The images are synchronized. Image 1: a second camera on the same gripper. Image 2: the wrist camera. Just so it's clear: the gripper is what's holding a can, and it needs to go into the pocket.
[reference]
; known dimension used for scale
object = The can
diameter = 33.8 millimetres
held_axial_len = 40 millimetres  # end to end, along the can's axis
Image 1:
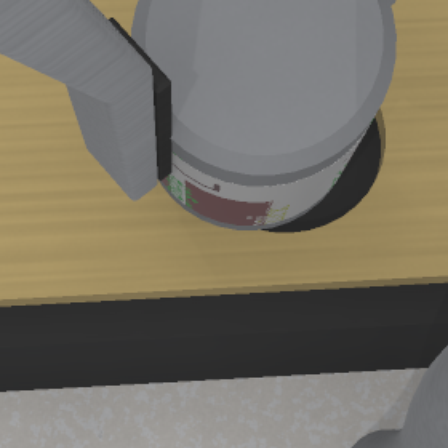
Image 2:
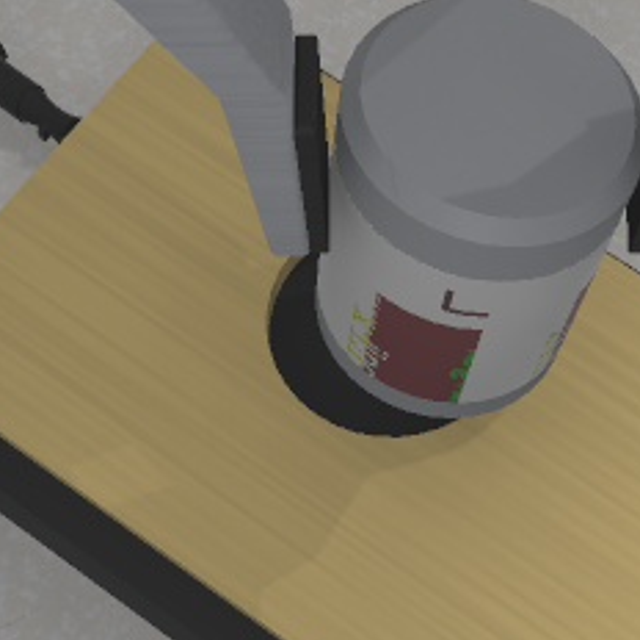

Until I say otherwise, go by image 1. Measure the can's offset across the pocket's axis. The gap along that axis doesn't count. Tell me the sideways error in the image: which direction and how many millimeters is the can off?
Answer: Left, 5.8 mm
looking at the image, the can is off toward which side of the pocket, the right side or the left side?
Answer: the left side
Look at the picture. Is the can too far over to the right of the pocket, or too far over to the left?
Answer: left
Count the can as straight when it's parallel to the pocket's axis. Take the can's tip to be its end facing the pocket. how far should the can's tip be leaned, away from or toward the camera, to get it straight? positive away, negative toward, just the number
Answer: -10°
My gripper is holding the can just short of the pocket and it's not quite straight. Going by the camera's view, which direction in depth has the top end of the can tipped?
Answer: Toward the camera
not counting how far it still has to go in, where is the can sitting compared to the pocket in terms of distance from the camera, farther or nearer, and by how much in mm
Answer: nearer, 3.7 mm
